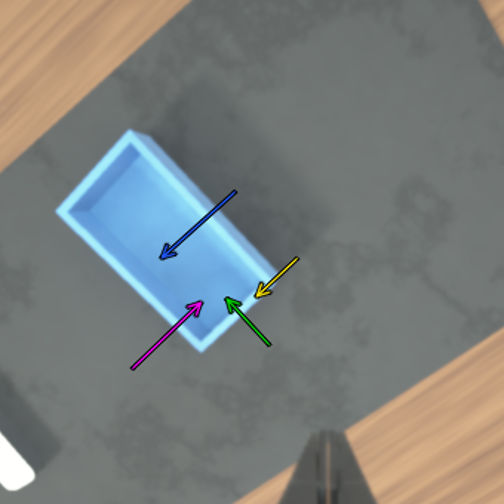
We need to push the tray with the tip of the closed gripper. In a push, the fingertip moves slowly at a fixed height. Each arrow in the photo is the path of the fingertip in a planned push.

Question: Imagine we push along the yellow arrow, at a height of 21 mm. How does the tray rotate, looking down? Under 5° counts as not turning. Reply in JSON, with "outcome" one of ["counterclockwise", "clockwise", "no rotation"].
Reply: {"outcome": "clockwise"}
